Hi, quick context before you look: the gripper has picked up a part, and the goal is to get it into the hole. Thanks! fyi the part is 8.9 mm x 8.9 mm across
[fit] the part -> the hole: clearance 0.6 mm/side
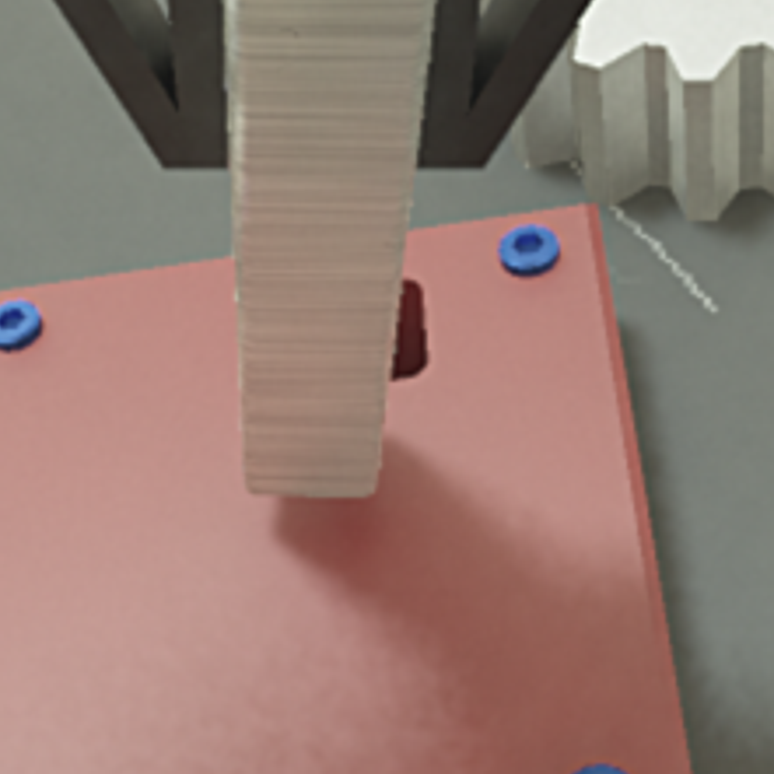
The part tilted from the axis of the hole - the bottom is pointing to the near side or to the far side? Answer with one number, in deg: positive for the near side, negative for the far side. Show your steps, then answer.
Bottom at [310, 436]
30 mm back along its center line: [320, 174]
If it were straight, that would be at [207, 79]
The difference has a component of 98.4 px to the near side
At about 12.27 px/mm, that's 98.4 / 12.27 = 8.0 mm
Its rear end leans asin(8.0 / 30) = 15° that way, so its bottom points to the far side
Final answer: -15
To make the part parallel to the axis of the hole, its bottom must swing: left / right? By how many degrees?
right, 9 degrees
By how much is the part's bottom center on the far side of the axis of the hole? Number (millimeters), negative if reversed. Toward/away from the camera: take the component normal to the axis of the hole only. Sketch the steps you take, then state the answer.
Bottom at [310, 436], hole at [357, 334]
Gap along the axis ≈ 4.6 mm
Pushed straight in, it lands at [322, 478]
Its miss has a component of 130.2 px to the near side
Scale that way ≈ 10.49 px/mm
Offset = 130.2 / 10.49 = 12.4 mm
Final answer: -12.4
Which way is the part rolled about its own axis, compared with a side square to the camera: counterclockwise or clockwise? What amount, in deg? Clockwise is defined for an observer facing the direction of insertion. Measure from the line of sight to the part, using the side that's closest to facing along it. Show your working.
Across its bottom, its midline runs from [243, 435] to [376, 436]
Square to the camera, that would run from [243, 433] to [376, 438]
So it's rolled about 2° counterclockwise
Final answer: counterclockwise, 2 degrees
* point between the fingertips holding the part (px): [323, 137]
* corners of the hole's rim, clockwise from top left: [288, 294], [422, 275], [430, 376], [289, 395]
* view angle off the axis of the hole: 44 degrees
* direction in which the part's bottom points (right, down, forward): [-0.02, 0.39, 0.92]
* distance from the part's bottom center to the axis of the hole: 13.4 mm
